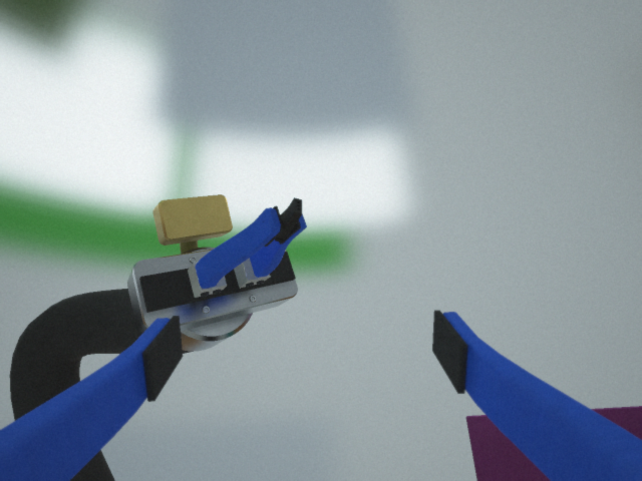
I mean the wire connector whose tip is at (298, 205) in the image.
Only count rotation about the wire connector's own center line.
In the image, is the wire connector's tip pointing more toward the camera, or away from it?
Toward

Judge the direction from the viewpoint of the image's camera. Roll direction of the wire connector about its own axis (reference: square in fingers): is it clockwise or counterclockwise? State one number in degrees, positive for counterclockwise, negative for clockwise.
-23.9

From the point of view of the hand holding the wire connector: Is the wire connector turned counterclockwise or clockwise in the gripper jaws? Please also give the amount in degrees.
Counterclockwise, 23.9 deg

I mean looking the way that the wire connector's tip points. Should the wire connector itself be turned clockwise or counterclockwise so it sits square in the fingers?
Clockwise

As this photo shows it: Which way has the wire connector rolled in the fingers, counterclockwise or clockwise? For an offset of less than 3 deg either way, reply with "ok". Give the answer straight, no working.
Clockwise
